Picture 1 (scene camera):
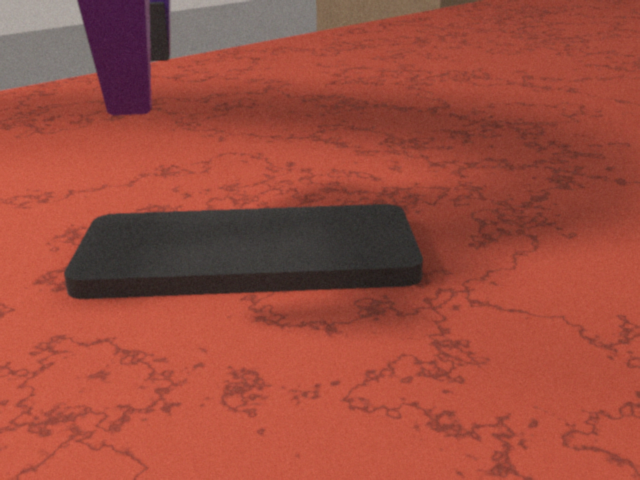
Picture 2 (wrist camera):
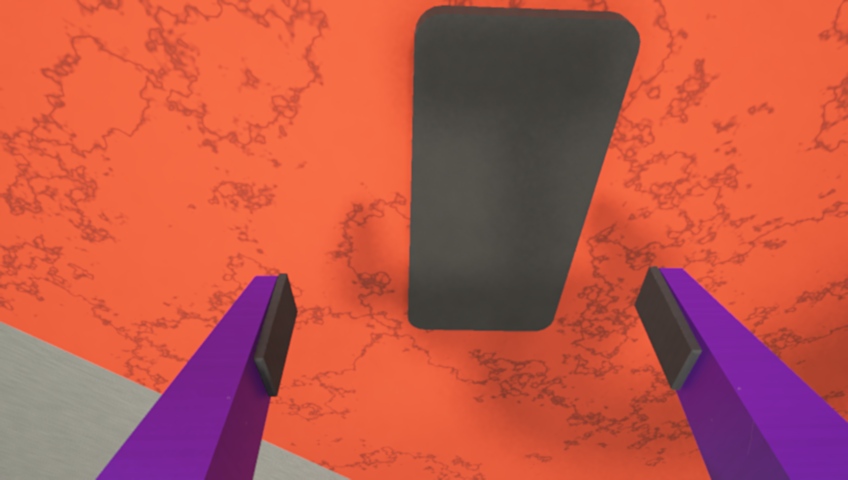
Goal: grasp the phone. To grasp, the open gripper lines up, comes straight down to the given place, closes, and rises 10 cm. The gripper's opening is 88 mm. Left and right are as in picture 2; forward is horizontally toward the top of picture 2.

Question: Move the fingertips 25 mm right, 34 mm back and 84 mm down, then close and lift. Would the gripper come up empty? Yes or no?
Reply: No

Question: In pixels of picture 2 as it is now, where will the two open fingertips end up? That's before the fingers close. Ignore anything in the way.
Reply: (404, 203) and (610, 199)

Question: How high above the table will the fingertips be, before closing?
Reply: 7 mm
